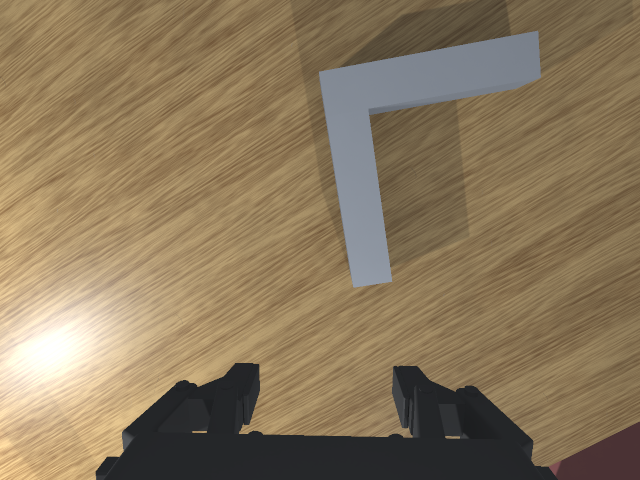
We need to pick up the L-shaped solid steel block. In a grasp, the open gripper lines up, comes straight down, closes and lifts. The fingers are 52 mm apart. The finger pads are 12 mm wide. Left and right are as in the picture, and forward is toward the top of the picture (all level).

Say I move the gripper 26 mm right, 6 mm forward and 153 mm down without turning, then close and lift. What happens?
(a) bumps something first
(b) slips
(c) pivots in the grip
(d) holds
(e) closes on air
c
